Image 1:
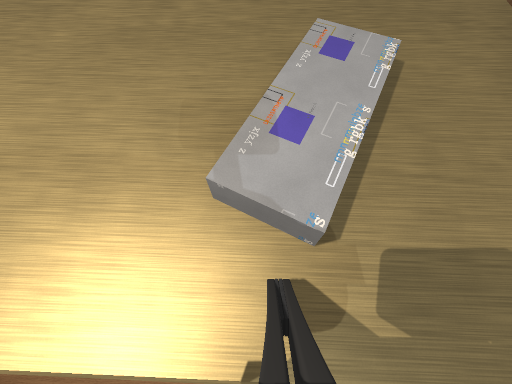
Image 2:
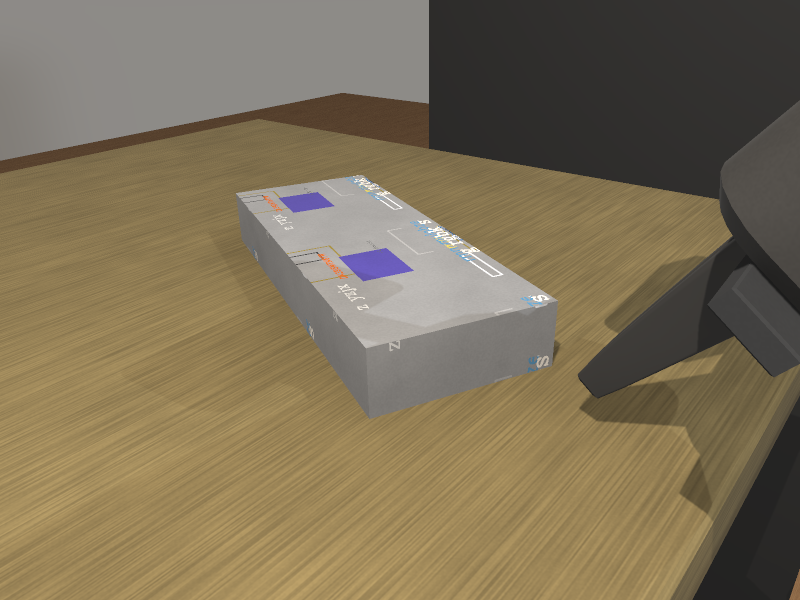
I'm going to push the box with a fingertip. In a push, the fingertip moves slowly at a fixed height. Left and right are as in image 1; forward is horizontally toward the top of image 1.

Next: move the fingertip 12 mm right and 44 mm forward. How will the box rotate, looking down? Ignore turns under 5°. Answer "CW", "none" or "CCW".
none
